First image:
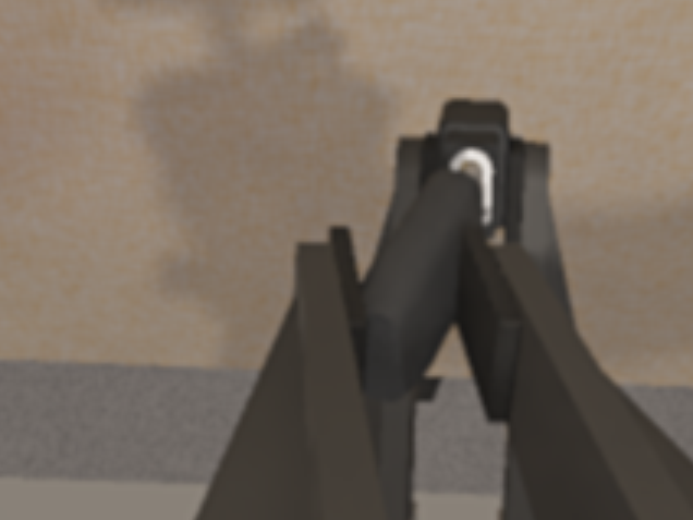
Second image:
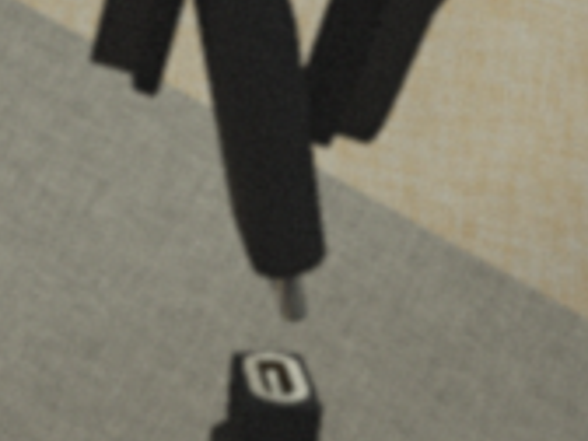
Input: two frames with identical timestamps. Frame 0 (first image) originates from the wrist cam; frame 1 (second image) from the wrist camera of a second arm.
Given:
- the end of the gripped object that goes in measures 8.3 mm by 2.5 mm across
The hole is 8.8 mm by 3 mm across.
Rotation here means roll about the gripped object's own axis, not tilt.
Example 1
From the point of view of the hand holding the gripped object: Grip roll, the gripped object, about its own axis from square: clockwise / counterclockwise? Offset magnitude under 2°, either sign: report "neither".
Counterclockwise
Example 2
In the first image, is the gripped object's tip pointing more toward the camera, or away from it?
Away
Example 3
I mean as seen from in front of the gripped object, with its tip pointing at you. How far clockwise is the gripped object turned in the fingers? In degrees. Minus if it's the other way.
11
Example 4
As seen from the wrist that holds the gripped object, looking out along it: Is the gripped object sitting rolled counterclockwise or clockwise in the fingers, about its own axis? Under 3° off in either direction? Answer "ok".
Counterclockwise
